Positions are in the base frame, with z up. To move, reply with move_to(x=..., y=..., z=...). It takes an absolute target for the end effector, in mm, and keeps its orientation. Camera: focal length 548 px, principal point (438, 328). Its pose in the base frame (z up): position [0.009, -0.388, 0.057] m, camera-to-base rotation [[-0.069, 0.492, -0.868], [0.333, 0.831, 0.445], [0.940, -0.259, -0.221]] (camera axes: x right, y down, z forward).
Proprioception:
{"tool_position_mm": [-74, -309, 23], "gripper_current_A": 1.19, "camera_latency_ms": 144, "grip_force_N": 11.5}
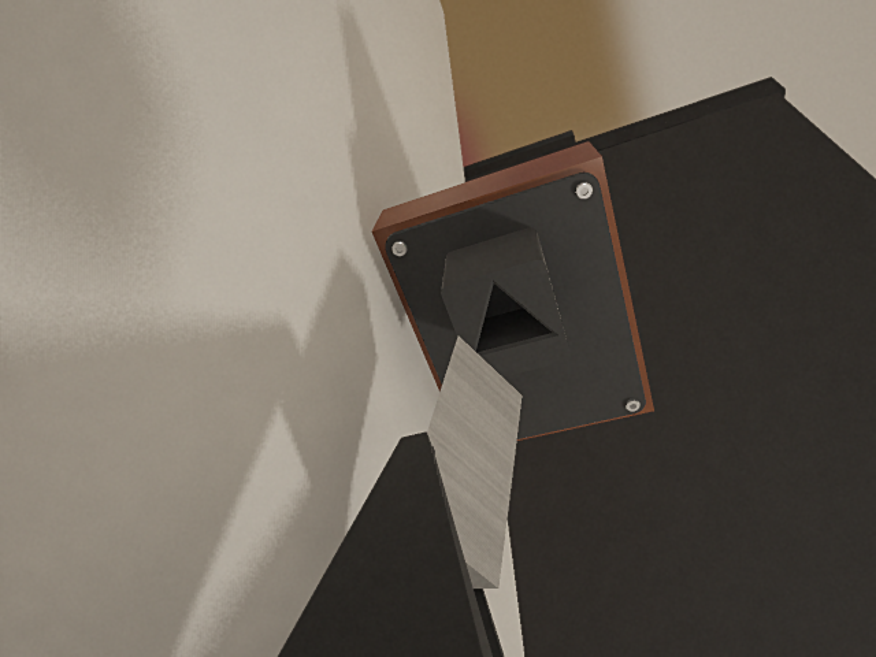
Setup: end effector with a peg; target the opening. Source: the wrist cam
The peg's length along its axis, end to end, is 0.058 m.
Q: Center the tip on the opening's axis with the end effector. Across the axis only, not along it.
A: move_to(x=-74, y=-306, z=34)
